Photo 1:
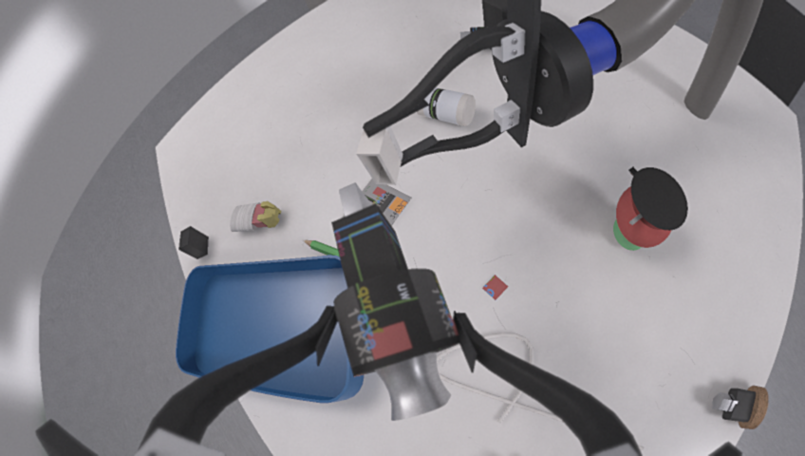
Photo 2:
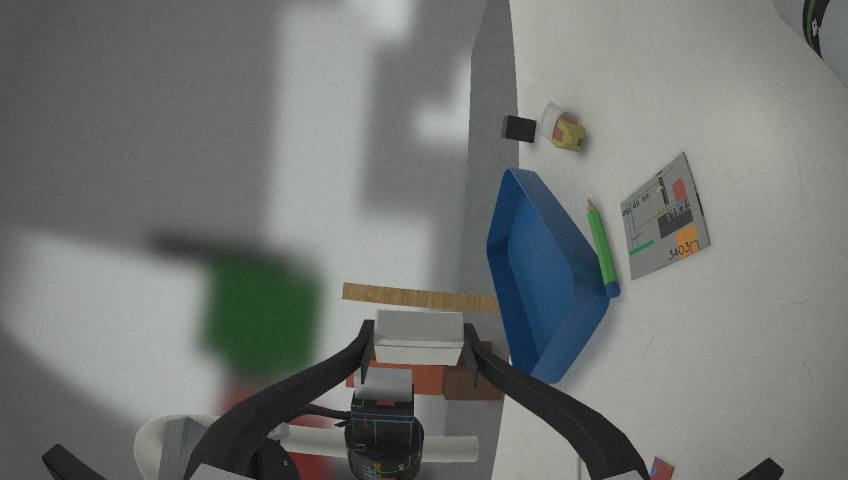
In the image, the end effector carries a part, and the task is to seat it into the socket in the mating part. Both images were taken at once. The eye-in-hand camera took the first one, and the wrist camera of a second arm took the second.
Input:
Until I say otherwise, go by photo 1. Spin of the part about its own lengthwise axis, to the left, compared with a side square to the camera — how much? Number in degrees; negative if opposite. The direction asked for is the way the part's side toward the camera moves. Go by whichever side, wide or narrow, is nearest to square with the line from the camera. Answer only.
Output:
12.7
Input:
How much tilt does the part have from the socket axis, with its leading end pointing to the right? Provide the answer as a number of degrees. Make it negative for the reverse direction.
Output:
-25.6
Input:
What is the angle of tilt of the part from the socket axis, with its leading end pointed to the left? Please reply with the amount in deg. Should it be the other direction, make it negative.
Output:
25.6
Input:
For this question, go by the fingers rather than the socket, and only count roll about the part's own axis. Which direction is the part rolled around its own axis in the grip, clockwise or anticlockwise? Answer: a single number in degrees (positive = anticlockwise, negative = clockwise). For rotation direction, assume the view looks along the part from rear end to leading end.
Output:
17.5
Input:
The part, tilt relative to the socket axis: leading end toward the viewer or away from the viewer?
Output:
Away
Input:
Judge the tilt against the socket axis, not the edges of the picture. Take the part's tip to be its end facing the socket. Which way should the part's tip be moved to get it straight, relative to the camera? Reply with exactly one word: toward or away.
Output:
toward
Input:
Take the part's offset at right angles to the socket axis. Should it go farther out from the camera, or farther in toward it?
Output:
Farther out from the camera, 15 mm.
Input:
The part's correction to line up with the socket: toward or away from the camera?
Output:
Away
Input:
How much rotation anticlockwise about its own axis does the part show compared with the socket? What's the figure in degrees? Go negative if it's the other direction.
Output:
-0.5
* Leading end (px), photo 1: [358, 199]
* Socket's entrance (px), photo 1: [377, 170]
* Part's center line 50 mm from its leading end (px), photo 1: [386, 295]
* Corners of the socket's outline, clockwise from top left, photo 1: [360, 155], [376, 155], [392, 183], [377, 182]
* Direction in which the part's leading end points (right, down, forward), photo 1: [-0.30, -0.85, 0.43]
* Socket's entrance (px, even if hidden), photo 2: [416, 350]
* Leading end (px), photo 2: [383, 372]
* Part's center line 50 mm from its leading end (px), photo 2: [384, 434]
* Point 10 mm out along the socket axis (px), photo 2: [416, 359]
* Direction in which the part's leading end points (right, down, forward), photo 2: [0.06, -0.96, -0.27]
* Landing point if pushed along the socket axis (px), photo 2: [380, 351]
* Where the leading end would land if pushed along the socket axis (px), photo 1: [370, 154]
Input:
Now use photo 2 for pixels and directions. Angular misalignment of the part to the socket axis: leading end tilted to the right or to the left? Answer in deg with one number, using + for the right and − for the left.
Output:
2.6
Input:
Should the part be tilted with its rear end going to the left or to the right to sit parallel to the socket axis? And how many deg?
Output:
Right, 2.6 degrees
